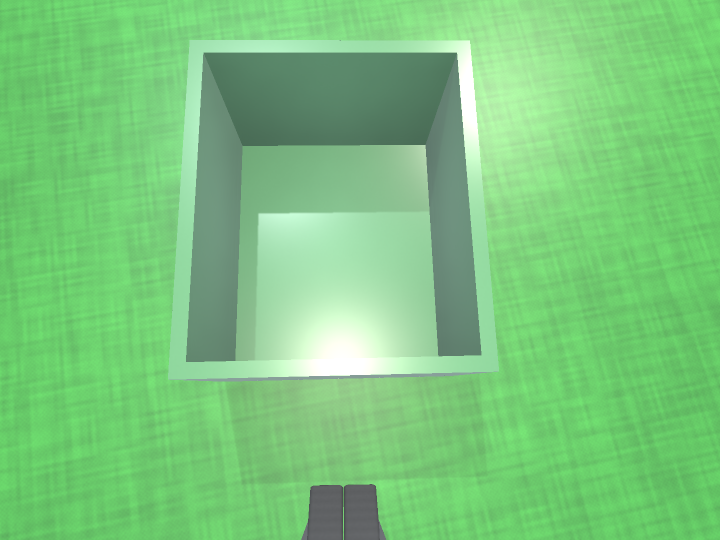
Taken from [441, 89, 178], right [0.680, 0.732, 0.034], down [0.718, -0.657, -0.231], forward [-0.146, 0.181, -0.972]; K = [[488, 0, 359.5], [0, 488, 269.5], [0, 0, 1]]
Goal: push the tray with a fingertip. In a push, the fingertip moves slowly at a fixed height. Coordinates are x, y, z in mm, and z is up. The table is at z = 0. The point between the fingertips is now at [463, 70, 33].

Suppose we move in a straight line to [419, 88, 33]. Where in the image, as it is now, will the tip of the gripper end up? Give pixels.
[288, 332]

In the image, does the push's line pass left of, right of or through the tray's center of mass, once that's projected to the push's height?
Left of it

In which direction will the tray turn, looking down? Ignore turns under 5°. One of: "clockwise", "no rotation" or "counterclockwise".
clockwise
